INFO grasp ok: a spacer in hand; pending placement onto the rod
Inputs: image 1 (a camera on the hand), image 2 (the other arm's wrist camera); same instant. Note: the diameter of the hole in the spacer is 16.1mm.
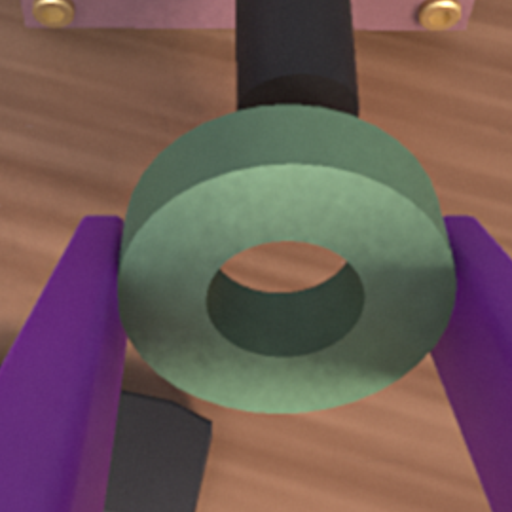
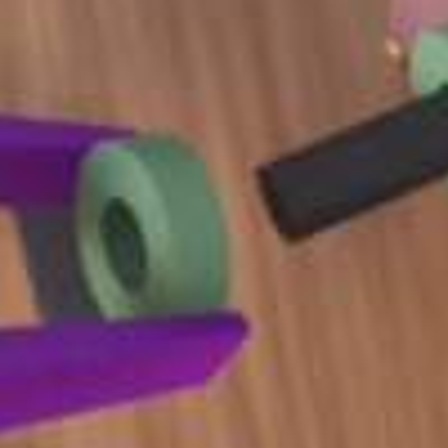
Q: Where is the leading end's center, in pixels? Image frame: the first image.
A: (281, 237)

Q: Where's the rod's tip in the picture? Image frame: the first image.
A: (297, 114)

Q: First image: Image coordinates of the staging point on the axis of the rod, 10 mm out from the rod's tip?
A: (300, 185)

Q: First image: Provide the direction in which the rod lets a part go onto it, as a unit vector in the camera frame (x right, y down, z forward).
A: [0.01, -0.87, 0.49]

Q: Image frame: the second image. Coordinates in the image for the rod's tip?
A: (275, 205)

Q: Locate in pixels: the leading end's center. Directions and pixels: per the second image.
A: (178, 233)

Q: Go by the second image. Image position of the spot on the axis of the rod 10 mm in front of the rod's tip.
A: (221, 228)

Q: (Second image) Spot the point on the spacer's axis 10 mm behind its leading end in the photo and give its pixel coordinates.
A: (125, 244)

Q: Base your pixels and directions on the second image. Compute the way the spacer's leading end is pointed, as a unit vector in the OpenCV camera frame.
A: [0.85, -0.24, 0.47]

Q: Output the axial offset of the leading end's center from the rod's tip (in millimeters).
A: 17 mm

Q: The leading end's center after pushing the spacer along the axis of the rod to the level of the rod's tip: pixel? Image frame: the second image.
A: (268, 194)

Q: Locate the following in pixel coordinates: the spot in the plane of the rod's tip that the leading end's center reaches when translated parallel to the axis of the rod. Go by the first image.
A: (277, 113)

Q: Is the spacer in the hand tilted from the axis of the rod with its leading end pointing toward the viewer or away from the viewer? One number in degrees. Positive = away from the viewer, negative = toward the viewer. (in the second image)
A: +17.0

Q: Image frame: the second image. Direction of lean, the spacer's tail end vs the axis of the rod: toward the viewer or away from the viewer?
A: toward

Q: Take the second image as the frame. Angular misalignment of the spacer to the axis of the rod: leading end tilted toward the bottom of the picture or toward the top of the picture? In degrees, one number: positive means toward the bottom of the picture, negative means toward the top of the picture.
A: +9.6

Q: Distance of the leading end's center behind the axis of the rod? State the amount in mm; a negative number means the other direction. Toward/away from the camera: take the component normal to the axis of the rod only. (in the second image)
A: +1

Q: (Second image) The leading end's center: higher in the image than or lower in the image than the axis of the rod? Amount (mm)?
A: higher, 2 mm

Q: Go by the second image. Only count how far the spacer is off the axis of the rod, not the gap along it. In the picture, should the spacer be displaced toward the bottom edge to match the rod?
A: Yes

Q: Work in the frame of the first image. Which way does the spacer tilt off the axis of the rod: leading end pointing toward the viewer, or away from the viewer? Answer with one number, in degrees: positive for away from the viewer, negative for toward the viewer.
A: +19.4

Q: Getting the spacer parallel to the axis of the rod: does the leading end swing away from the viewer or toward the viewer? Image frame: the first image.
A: toward
